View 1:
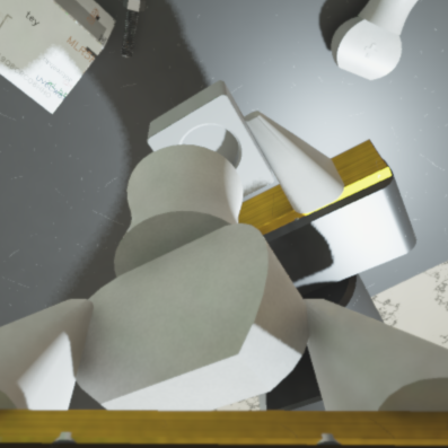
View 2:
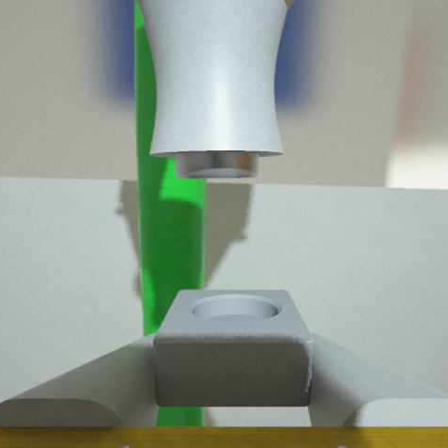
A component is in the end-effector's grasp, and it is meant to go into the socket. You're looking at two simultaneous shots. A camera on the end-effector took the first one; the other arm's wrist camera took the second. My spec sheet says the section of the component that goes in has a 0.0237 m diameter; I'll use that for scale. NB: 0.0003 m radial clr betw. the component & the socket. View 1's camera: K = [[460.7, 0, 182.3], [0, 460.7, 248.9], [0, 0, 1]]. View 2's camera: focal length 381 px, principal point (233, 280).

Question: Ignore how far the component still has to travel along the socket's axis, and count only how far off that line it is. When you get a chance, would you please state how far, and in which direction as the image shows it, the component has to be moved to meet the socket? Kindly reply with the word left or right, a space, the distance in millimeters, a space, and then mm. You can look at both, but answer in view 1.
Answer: right 9 mm

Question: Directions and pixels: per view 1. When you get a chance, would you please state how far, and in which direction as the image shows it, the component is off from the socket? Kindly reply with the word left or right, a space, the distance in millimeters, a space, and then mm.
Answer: left 9 mm

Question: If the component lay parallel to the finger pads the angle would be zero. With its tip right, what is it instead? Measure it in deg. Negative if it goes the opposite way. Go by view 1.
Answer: -1

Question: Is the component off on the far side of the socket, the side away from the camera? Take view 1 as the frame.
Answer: No

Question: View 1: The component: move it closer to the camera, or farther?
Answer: Farther

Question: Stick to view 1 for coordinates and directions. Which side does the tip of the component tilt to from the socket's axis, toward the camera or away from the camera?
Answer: Toward

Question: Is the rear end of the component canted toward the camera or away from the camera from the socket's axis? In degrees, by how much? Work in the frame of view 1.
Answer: 2° away

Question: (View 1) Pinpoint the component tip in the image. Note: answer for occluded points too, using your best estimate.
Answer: (184, 186)

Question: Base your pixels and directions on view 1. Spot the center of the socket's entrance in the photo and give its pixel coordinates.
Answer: (209, 154)

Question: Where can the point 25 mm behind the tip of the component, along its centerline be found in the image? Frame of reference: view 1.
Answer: (184, 231)

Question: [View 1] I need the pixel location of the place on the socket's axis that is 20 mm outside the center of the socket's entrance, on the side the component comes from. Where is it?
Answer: (211, 178)

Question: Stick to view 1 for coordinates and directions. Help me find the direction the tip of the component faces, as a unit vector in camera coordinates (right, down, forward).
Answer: [0.01, -0.64, 0.77]

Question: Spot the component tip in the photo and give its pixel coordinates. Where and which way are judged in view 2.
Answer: (217, 178)

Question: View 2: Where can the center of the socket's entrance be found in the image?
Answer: (235, 306)

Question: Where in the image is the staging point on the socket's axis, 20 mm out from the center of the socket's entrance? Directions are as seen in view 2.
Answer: (235, 236)

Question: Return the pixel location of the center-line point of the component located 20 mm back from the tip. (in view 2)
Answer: (215, 103)

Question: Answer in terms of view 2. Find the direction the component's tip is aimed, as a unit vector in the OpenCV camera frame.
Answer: [0.01, 0.97, 0.26]

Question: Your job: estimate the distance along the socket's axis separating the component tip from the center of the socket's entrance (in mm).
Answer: 36

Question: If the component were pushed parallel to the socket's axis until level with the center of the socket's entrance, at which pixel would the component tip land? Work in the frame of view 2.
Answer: (218, 296)

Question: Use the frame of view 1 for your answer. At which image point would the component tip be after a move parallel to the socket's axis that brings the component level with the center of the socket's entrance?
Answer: (185, 140)
